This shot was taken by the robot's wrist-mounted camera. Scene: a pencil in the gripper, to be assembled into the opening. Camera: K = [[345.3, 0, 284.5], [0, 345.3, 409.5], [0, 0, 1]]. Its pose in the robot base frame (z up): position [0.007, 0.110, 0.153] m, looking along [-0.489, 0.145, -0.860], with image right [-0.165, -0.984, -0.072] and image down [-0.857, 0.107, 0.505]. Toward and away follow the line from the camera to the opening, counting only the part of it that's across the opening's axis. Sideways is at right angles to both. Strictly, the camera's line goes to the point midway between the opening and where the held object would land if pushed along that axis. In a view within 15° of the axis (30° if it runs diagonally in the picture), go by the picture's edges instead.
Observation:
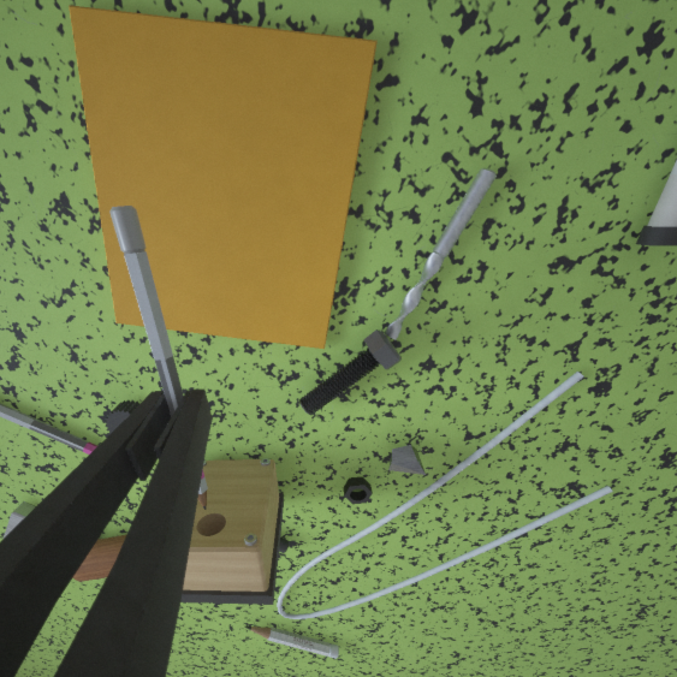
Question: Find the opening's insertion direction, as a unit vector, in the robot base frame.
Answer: [-1.00, 0.08, 0.00]
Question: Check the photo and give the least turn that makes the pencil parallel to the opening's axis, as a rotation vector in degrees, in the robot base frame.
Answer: [0, 0, 0]
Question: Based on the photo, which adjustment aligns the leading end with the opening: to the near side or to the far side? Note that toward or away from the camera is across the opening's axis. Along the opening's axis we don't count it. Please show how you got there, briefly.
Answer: Leading end at (205, 509), opening at (211, 524)
Gap along the axis ≈ 16.1 mm
Pushed straight in, it lands at (211, 532)
Its miss has a component of 7.8 px to the near side
Scale that way ≈ 1.45 px/mm
Offset = 7.8 / 1.45 = 5.4 mm
Answer: Far side
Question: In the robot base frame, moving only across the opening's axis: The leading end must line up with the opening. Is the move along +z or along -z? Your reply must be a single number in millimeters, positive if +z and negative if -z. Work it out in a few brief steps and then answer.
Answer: Move right ≈ 0.8 mm, along [-0.07, -0.90, -0.44]
Move to the far side ≈ 5.4 mm, along [0.04, 0.44, -0.90]
z: 0.8 × -0.44 + 5.4 × -0.9 = -5.2 mm
Answer: -5.2
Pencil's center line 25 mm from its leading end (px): (194, 469)
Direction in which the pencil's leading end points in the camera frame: [0.08, 0.86, 0.50]
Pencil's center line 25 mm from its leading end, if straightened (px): (194, 469)
